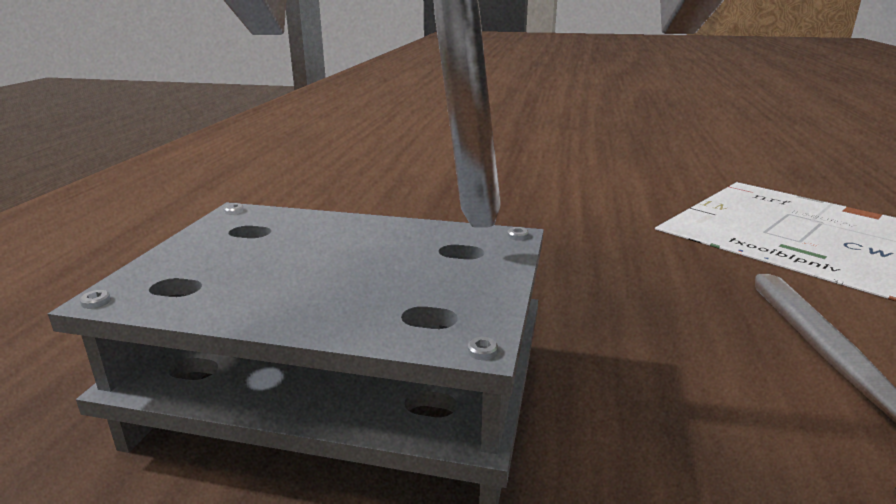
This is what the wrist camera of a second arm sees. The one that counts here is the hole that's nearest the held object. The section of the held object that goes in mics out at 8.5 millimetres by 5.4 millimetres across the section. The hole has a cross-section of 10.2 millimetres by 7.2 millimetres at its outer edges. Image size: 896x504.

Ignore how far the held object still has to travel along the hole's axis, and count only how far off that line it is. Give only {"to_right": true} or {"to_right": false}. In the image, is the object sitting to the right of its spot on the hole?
{"to_right": true}
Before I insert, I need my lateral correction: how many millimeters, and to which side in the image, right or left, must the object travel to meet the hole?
4.5 mm, left
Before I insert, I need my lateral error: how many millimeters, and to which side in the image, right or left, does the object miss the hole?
4.5 mm, right
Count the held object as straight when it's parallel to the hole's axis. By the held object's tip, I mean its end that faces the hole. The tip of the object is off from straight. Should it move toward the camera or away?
away
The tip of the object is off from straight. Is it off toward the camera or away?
toward
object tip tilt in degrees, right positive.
8
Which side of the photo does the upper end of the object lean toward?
The left.
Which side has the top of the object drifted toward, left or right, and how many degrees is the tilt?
Left, 8°
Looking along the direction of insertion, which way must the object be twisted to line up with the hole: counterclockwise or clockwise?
counterclockwise
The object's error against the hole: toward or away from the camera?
Toward
